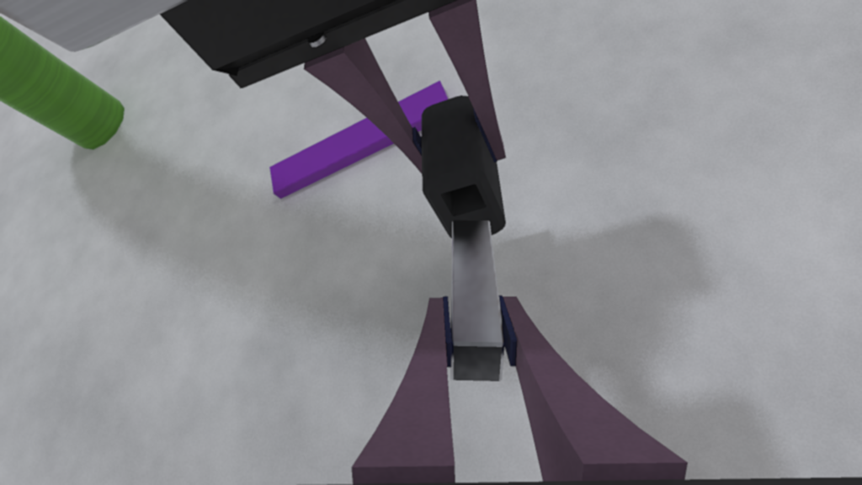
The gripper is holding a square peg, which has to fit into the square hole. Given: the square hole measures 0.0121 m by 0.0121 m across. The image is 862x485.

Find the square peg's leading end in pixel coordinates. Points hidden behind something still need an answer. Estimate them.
(470, 235)
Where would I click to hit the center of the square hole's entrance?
(463, 200)
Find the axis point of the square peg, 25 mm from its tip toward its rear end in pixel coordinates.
(472, 280)
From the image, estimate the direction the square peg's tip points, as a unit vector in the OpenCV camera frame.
[0.04, -0.51, 0.86]
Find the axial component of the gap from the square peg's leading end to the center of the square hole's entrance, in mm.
10.6
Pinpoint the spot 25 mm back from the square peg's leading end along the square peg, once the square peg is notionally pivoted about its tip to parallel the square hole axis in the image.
(476, 302)
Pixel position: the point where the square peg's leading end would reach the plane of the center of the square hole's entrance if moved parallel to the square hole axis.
(468, 211)
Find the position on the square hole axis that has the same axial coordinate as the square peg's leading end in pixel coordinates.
(465, 225)
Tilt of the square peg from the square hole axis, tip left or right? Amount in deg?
1 deg right
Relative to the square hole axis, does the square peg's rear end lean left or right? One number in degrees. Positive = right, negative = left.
-1
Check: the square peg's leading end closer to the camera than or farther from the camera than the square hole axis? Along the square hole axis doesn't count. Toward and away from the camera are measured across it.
farther
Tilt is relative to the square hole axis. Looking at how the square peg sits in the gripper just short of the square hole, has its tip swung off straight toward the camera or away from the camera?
Its tip has swung 21° away from the camera.
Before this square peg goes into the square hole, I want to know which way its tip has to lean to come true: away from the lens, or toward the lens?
Toward the lens
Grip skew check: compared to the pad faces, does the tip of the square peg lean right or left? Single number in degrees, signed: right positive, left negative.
3
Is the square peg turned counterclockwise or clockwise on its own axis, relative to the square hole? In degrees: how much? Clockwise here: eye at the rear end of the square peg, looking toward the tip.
21 deg clockwise
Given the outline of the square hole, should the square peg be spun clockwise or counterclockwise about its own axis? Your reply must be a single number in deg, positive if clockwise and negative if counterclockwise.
-21
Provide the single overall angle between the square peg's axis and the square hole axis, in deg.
21
